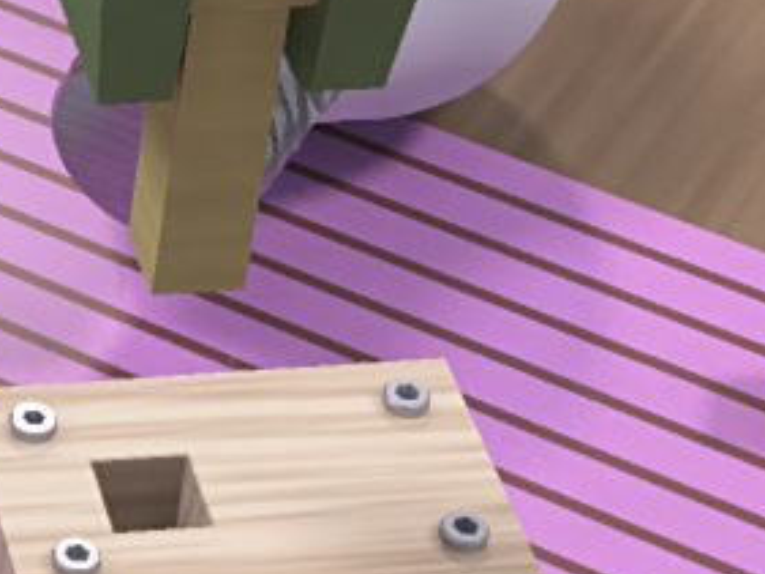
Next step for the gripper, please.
It's lined up and straight, so slide it straight in.
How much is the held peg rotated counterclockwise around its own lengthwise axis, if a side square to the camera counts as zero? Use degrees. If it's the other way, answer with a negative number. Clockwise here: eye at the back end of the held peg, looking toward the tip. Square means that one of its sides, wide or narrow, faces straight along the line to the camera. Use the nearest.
20
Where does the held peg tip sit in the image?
(185, 261)
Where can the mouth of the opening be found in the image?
(151, 492)
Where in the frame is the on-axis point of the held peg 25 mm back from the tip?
(220, 30)
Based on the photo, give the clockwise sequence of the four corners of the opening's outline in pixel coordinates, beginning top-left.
(90, 460), (187, 453), (213, 524), (114, 531)
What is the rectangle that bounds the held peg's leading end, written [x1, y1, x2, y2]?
[128, 227, 244, 295]
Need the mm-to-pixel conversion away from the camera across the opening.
7.8
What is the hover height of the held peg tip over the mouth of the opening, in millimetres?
27.4 mm
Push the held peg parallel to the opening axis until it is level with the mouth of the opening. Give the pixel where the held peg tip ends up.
(151, 491)
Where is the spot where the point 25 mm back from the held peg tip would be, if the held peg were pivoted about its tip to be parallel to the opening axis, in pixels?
(220, 31)
